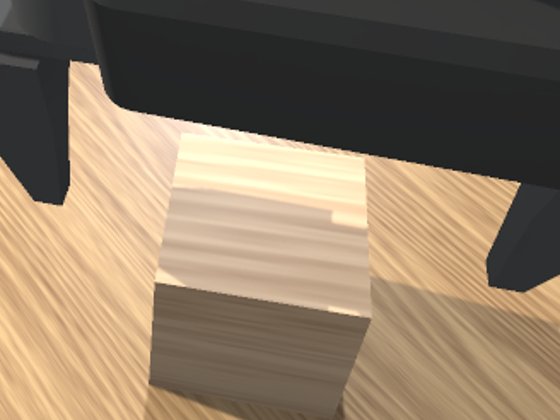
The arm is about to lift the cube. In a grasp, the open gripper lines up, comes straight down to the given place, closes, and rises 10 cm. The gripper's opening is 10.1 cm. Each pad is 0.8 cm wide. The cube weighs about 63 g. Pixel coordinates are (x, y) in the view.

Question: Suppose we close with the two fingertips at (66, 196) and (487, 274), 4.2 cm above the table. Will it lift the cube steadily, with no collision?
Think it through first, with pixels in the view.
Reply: Way in: clear.
The fingers overlap it by 0.5 cm from their tips.
Width at the pads: 4.7 cm
Once gripped, the pads press on it head-on.
Weight: about 63 g
Center of mass: (255, 272), 0.2 cm horizontally from the middle of where it's gripped
The pads can hold that.
Answer: Yes.
